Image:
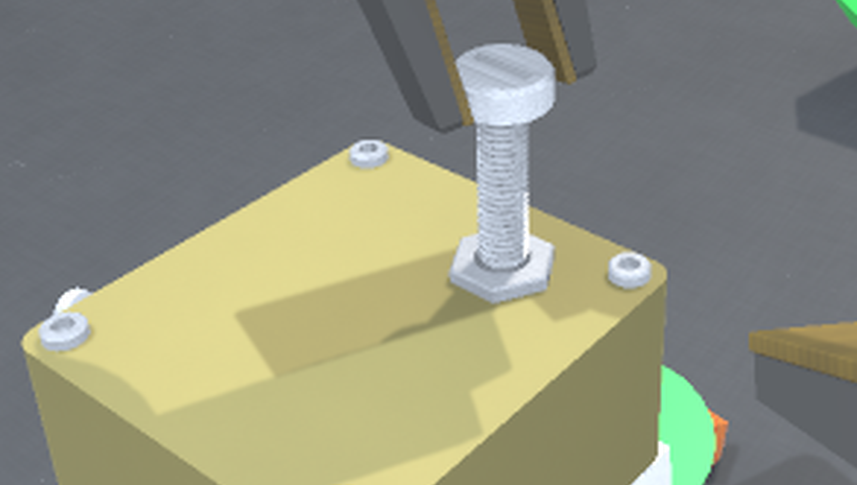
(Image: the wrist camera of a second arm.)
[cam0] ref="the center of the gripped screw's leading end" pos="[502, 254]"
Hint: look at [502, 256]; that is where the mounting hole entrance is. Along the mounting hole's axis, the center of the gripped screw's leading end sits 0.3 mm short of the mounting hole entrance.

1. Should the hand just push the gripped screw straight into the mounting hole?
Yes. It's lined up and straight, so slide it straight in.
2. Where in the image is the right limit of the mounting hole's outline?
[531, 255]
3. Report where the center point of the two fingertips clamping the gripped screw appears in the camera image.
[507, 99]
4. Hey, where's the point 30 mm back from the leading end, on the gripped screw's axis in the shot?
[502, 91]
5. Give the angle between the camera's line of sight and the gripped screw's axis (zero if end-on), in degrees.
52.4°
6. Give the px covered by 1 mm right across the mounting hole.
6.3
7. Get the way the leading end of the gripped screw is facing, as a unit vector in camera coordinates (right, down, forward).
[-0.03, 0.86, 0.51]
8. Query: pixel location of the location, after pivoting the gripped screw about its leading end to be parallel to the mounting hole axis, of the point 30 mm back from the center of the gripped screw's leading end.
[498, 88]
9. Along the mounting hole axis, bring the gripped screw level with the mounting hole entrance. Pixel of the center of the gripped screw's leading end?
[502, 255]
